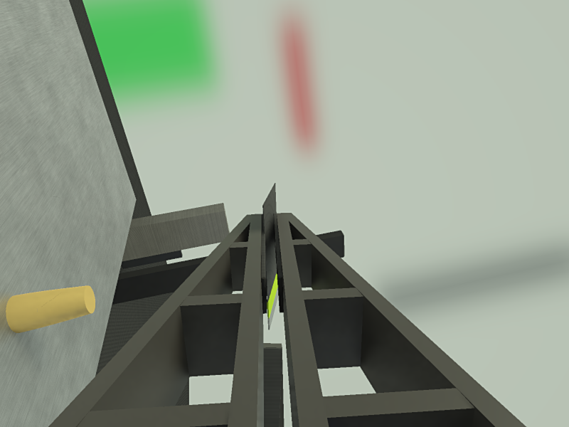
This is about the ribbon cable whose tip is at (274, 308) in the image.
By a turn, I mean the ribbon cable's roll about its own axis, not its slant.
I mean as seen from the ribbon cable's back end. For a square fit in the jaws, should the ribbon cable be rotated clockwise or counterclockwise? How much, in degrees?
Counterclockwise, 10 deg
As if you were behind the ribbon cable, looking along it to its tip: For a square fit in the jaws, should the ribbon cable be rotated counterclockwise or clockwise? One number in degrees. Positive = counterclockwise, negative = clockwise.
10
